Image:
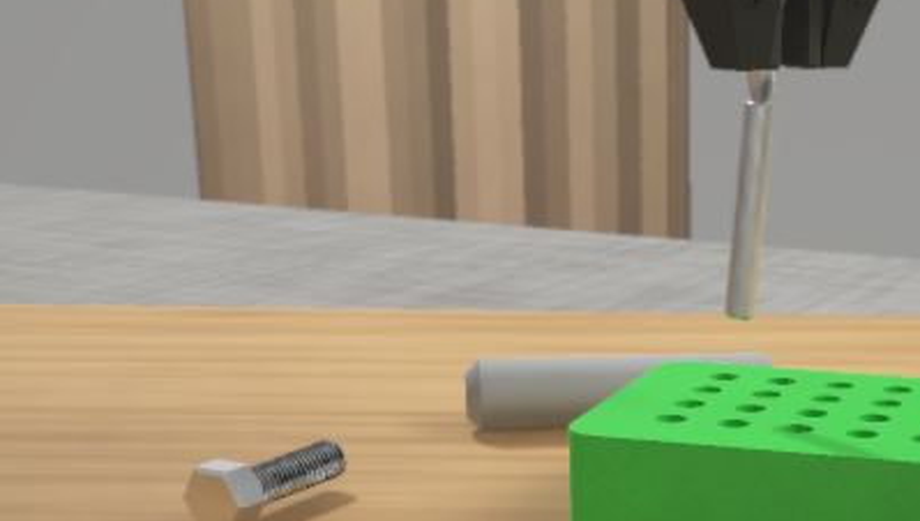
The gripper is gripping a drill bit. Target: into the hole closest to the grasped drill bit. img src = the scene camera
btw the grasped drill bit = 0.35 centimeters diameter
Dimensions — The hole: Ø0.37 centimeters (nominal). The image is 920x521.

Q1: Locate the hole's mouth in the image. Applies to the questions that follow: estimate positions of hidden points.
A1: x=750, y=408

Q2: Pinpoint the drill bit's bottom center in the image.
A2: x=739, y=317

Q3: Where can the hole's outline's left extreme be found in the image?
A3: x=734, y=408

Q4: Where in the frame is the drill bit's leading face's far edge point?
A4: x=739, y=315

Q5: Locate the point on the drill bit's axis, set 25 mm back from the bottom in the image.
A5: x=761, y=92

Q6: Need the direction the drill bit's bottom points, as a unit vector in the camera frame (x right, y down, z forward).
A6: [-0.11, 0.96, 0.26]

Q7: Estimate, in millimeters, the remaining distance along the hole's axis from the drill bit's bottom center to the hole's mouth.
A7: 10.8 mm

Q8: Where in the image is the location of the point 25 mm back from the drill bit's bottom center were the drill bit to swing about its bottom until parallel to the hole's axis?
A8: x=740, y=91

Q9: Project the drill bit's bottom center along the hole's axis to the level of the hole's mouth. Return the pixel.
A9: x=738, y=410

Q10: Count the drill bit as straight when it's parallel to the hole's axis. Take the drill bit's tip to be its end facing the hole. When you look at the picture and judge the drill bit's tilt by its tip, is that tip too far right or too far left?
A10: The tip is too far left.

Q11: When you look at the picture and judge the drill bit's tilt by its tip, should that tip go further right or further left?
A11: The tip should go further right.
